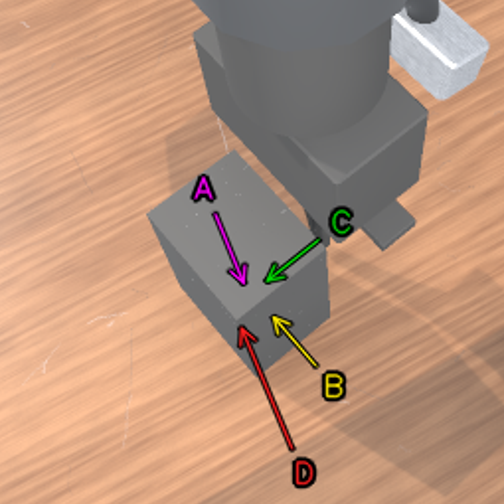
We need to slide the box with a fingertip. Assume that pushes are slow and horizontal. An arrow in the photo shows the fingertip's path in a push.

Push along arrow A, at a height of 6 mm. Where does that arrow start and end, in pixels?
From (215, 213) to (243, 282)

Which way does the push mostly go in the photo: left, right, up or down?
down

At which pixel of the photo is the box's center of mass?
(246, 269)

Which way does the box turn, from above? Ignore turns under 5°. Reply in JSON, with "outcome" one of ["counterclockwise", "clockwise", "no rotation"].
{"outcome": "no rotation"}
